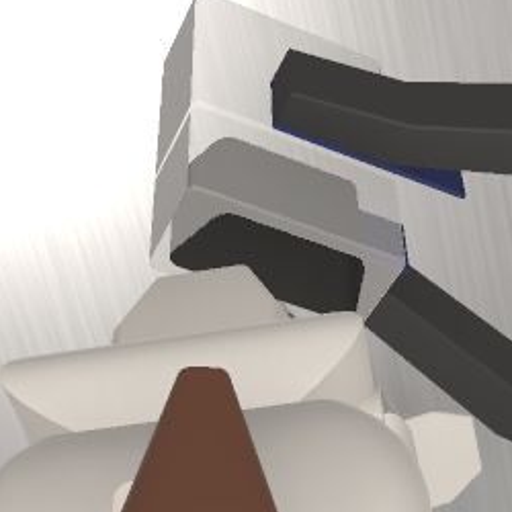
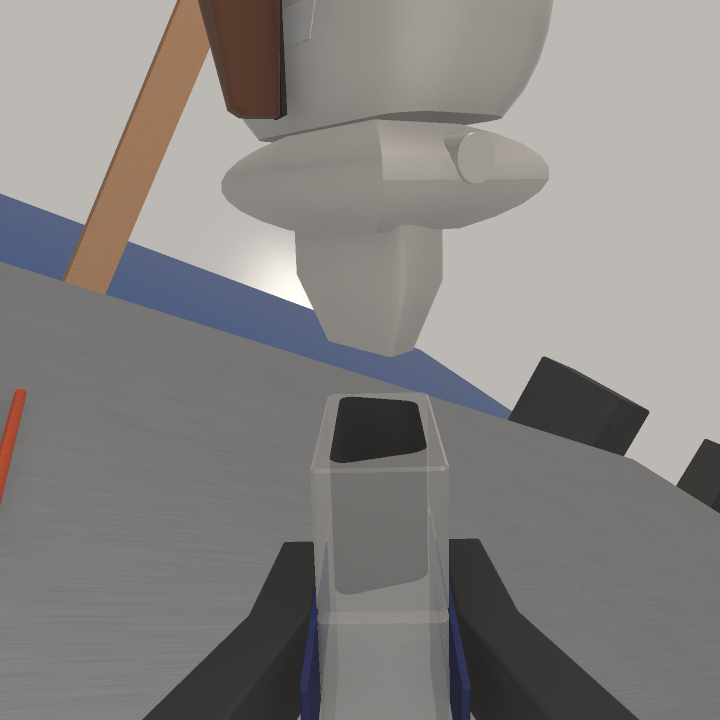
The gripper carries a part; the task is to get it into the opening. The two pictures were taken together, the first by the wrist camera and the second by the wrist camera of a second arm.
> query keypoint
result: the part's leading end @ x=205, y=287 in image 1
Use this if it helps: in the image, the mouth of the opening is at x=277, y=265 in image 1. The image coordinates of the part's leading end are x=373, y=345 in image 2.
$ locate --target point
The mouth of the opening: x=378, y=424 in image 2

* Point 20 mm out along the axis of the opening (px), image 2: x=374, y=275
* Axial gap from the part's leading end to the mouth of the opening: 9 mm

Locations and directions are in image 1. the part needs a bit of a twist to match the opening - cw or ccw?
cw

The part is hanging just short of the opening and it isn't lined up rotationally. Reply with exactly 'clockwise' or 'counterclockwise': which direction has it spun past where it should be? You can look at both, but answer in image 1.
counterclockwise
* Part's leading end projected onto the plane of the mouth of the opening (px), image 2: x=374, y=402
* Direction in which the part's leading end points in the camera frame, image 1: [0.01, -0.75, 0.67]
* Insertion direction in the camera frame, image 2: [0.03, 0.98, 0.22]

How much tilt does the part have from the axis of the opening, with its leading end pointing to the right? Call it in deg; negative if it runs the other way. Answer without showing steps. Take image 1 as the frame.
0
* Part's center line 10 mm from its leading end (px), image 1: x=203, y=342
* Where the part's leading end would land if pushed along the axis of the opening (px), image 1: x=206, y=244

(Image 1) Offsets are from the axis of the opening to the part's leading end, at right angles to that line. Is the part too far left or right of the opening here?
left
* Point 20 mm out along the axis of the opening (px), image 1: x=280, y=370
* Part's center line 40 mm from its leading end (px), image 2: x=366, y=53

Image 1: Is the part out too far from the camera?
No

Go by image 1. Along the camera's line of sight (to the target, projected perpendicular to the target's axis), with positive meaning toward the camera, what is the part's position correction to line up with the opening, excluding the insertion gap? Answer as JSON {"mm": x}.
{"mm": -4}
